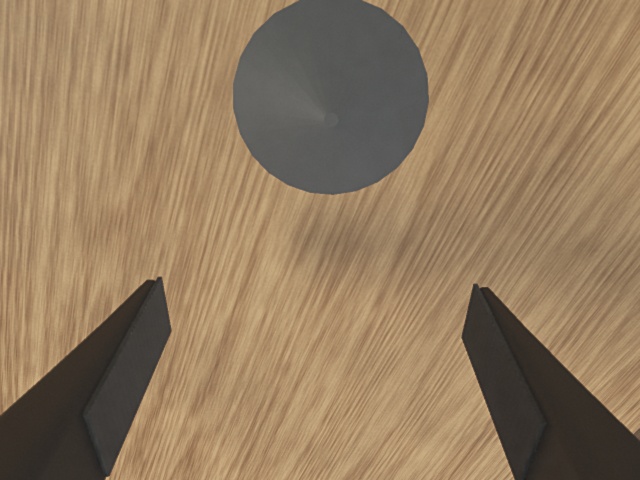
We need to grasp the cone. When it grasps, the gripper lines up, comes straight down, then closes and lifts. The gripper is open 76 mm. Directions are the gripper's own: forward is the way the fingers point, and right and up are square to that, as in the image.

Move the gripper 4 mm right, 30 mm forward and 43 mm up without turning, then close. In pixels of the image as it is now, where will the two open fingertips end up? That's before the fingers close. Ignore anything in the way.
(193, 104) and (482, 110)

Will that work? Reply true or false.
false
